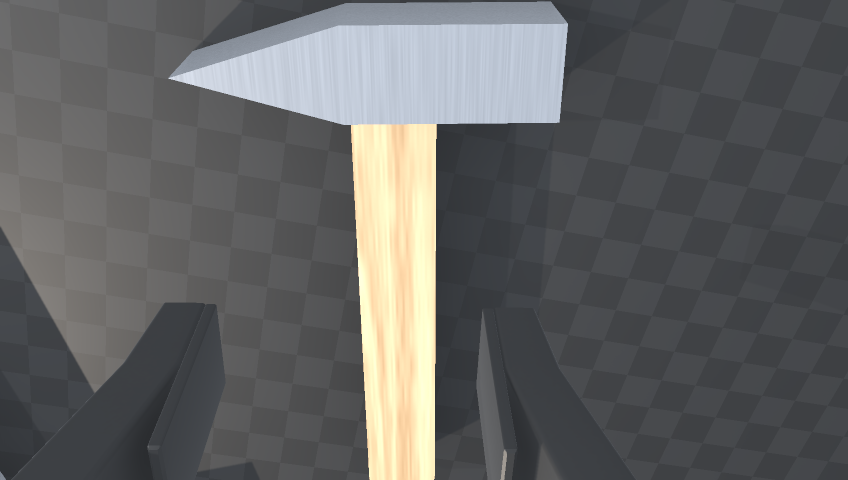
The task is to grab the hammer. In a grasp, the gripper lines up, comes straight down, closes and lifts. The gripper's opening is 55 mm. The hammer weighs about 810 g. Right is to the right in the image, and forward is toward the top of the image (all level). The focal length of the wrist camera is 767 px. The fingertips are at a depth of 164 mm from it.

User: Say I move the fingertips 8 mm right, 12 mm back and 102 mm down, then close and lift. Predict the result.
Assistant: The fingers miss it, and close on air.

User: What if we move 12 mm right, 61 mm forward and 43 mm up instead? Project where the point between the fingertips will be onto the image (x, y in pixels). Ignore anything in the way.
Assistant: (400, 159)

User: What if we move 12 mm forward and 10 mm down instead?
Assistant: (351, 275)
